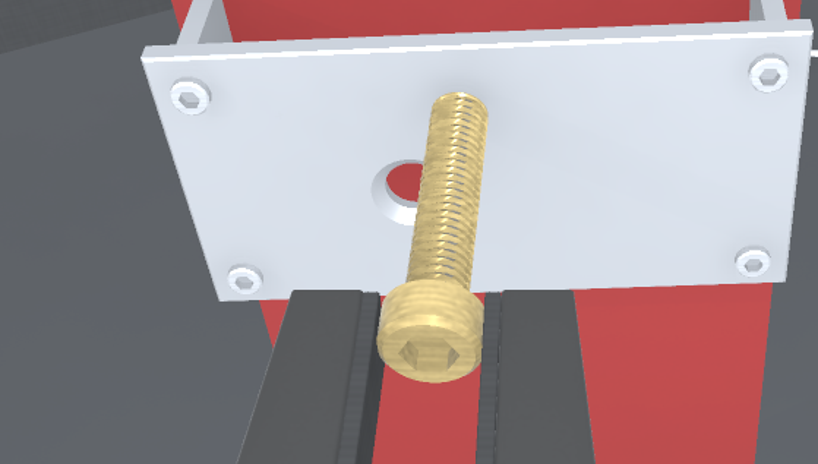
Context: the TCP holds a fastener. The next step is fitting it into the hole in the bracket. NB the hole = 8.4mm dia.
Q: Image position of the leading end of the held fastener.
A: (460, 113)
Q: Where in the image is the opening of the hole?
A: (413, 193)
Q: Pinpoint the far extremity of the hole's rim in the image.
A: (411, 215)
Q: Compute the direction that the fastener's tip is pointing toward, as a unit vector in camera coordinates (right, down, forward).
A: [0.04, -0.79, 0.62]
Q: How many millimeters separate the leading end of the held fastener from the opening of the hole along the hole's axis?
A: 1.6 mm
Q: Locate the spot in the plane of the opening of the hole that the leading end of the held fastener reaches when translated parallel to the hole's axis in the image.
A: (460, 106)
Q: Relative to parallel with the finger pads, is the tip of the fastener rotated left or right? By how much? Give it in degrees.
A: 2° right
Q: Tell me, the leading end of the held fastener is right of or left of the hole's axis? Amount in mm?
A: 5.2 mm right
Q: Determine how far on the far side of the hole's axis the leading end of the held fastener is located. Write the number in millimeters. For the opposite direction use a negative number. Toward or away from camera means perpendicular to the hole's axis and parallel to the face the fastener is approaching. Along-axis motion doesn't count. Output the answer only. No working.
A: -16.0
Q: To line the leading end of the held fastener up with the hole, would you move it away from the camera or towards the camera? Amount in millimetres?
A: 16.0 mm away
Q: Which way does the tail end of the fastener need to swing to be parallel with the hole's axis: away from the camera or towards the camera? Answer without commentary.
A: Towards
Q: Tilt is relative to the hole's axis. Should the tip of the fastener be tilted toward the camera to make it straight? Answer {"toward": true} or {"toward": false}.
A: {"toward": false}
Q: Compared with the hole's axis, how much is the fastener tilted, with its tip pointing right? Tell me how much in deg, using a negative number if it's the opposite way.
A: 1
